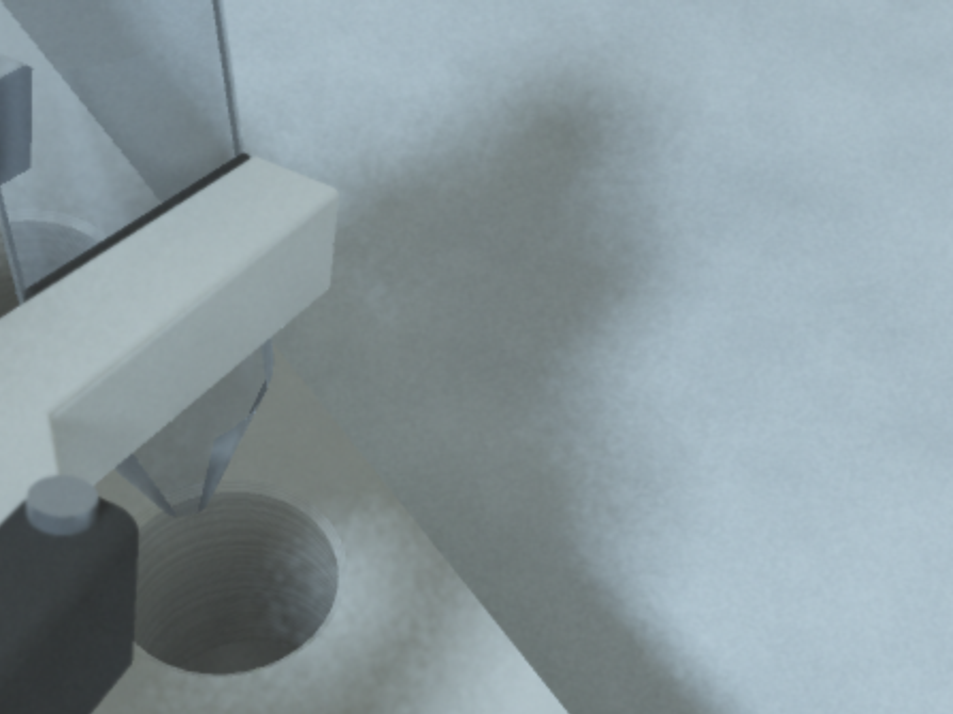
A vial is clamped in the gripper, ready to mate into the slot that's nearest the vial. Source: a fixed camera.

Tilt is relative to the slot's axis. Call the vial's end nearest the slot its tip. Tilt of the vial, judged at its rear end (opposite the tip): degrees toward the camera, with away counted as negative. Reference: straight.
-1.6°
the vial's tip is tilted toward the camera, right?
yes
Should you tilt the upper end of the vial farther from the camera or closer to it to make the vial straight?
closer
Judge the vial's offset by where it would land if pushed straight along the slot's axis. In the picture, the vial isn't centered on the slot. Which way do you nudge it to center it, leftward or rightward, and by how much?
Rightward, 3 mm
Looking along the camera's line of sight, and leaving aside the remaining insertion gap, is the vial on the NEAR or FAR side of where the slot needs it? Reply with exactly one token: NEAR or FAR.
FAR
